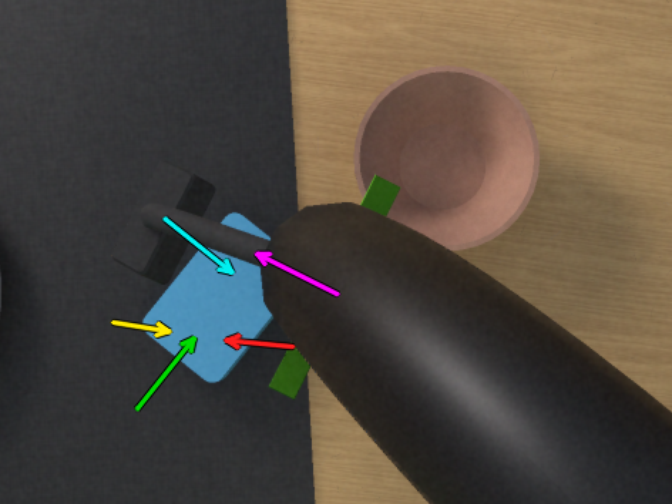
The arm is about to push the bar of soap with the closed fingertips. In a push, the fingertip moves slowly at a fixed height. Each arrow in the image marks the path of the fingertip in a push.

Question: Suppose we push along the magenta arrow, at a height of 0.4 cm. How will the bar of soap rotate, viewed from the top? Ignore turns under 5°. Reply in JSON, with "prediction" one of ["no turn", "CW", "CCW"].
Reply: {"prediction": "CCW"}

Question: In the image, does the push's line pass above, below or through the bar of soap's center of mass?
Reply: Above it

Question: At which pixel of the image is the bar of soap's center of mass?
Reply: (225, 298)

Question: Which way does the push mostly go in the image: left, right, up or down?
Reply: left
